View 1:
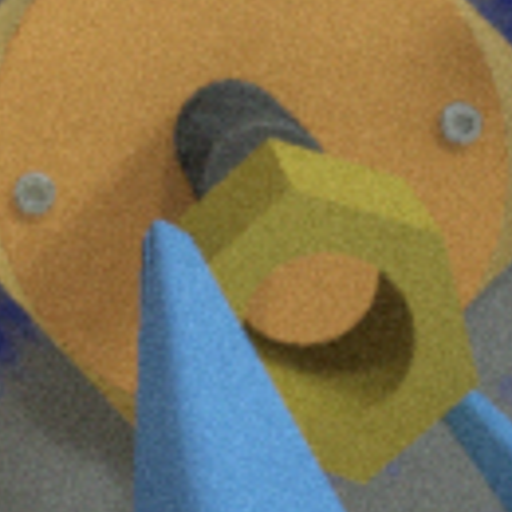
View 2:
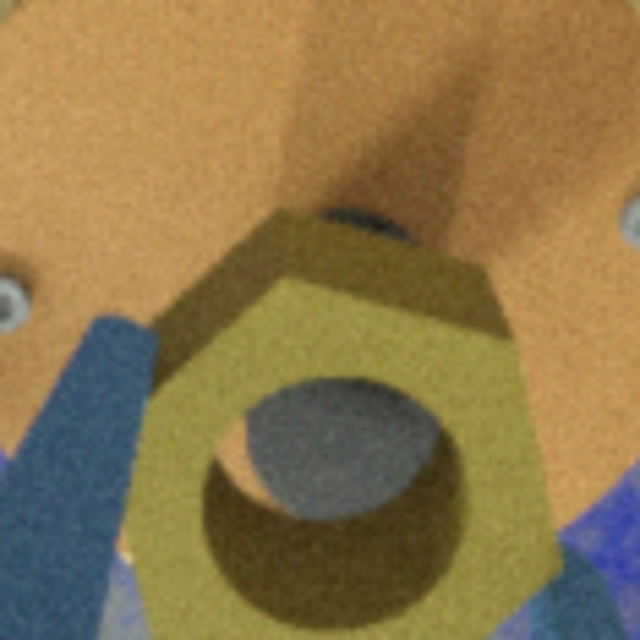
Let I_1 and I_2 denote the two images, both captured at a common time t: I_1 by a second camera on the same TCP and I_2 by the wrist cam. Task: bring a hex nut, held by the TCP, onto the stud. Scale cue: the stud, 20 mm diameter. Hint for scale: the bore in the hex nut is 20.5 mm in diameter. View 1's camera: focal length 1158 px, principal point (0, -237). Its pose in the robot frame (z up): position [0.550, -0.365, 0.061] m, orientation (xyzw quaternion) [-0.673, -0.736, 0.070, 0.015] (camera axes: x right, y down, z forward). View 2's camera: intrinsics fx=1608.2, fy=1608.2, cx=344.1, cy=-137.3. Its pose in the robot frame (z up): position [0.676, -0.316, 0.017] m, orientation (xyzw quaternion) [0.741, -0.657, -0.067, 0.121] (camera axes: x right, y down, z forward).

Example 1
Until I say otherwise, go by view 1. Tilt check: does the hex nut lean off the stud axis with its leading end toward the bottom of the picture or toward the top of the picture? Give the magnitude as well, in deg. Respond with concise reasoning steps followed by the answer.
Leading end at (301, 269)
10 mm back along its center line: (316, 307)
If it were straight, that would be at (320, 298)
The difference has a component of 8.8 px toward the bottom of the picture
At about 8.18 px/mm, that's 8.8 / 8.18 = 1.1 mm
Its back end leans asin(1.1 / 10) = 6° that way, so its leading end points toward the top of the picture
Answer: 6° up
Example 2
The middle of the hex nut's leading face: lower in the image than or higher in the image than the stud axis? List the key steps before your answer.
Leading end at (301, 269), stud at (269, 190)
Gap along the axis ≈ 7.9 mm
Pushed straight on, it lands at (287, 248)
Its miss has a component of 57.9 px toward the bottom of the picture
Scale that way ≈ 7.24 px/mm
Offset = 57.9 / 7.24 = 8.0 mm
Answer: lower
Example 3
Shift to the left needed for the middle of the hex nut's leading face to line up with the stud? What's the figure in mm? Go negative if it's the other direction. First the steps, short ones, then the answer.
Leading end at (301, 269), stud at (269, 190)
Gap along the axis ≈ 7.9 mm
Pushed straight on, it lands at (287, 248)
Its miss has a component of 17.5 px to the right
Scale that way ≈ 7.1 px/mm
Offset = 17.5 / 7.1 = 2.5 mm
Answer: 2.5
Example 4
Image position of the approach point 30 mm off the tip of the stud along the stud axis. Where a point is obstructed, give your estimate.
(324, 268)
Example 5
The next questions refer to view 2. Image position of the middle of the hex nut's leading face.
(325, 406)
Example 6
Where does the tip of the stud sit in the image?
(349, 439)
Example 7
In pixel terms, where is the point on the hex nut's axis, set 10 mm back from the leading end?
(331, 461)
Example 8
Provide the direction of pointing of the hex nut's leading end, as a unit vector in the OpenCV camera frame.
[-0.06, -0.11, 0.99]
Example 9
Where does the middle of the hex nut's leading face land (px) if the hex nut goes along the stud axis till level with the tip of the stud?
(325, 359)
